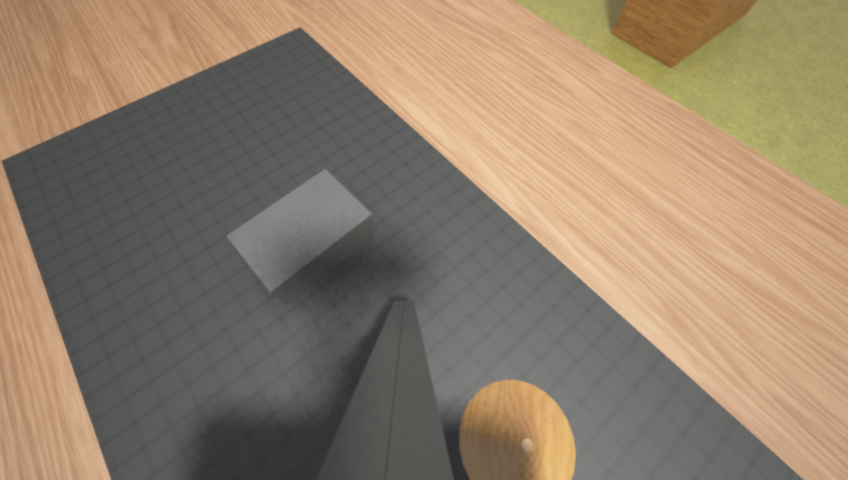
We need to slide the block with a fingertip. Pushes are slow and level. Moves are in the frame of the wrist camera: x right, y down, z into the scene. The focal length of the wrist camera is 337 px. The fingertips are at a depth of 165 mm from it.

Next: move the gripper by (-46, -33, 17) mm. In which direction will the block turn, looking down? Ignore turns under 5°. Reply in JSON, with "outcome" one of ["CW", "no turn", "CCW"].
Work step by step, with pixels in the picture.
The push goes from (404, 312) to (321, 244).
In the picture, it goes mostly left.
The center of mass is at (306, 234).
The push's line passes through the center of mass.
Pushing left, through the center of mass, slides it with almost no turn.
Answer: {"outcome": "no turn"}
